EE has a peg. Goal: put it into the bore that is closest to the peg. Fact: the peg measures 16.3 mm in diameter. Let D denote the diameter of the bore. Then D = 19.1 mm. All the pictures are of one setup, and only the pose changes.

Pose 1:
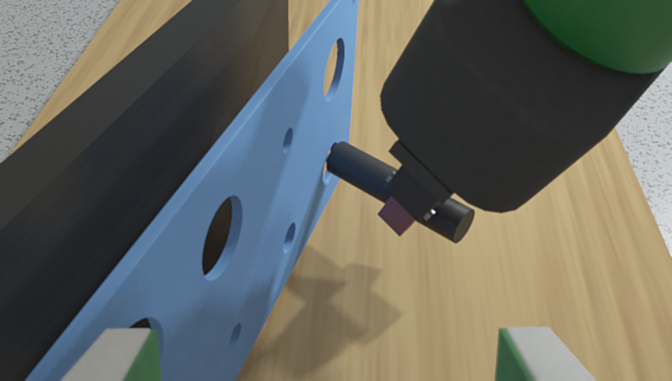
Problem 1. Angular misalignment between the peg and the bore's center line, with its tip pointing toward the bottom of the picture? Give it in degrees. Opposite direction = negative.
-13

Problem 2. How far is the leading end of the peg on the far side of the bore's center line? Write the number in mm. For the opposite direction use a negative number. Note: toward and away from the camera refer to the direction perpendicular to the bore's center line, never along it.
-3.2

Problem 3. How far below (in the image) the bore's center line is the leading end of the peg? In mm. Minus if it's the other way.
-3.8
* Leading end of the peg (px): (337, 157)
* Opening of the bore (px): (330, 163)
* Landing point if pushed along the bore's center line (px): (331, 155)

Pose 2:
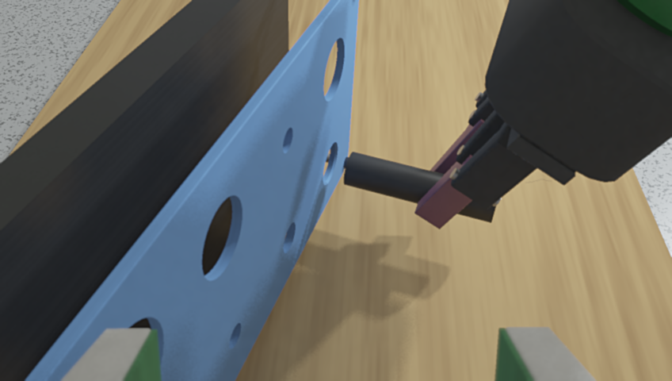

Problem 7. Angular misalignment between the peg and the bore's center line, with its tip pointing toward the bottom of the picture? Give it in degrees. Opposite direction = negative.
0

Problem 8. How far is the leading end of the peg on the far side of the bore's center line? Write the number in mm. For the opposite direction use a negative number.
0.0

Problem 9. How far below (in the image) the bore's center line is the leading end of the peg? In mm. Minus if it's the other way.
0.0
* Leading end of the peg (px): (349, 168)
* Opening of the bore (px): (330, 163)
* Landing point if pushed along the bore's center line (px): (330, 163)
